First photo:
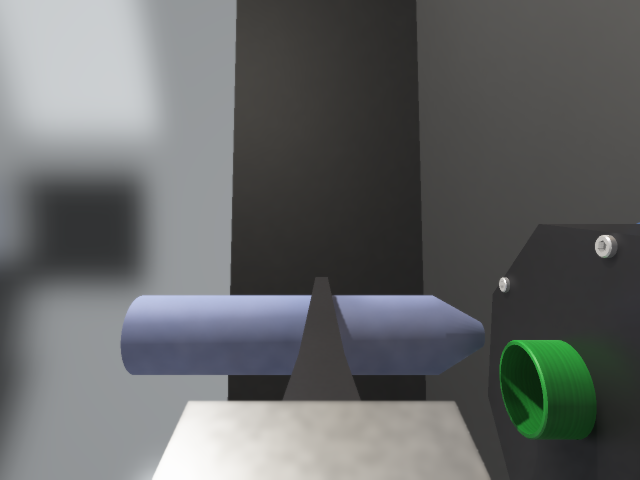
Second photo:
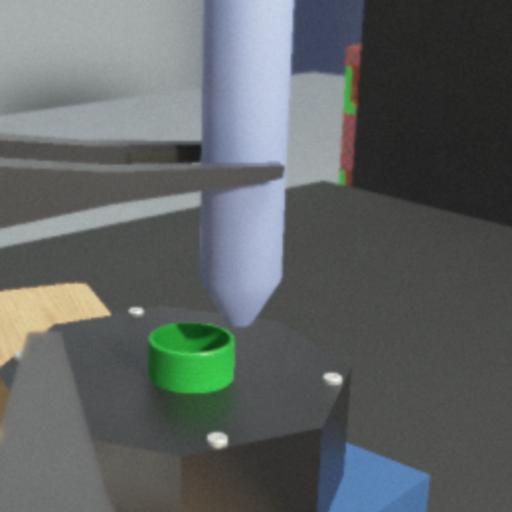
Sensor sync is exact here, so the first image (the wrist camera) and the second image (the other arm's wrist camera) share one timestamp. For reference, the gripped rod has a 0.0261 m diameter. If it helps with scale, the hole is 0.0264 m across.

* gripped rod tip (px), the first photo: [479, 334]
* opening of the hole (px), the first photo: [519, 387]
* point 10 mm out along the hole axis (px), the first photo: [488, 387]
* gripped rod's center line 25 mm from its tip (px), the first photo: [406, 334]
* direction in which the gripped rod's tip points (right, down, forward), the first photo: [1.00, 0.00, 0.00]
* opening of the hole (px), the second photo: [191, 337]
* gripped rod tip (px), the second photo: [238, 321]
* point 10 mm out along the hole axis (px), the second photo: [191, 310]
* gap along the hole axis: 9 mm
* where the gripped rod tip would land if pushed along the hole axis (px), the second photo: [238, 346]
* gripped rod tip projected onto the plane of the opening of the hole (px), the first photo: [506, 334]

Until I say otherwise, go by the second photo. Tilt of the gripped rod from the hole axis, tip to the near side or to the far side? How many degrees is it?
0.0 deg

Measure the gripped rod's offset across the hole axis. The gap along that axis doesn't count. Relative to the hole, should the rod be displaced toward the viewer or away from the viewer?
Away from the viewer

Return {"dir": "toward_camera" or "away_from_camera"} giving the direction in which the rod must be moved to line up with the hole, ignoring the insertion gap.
{"dir": "away_from_camera"}

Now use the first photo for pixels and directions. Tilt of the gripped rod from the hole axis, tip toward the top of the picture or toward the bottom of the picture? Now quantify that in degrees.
0.0 deg
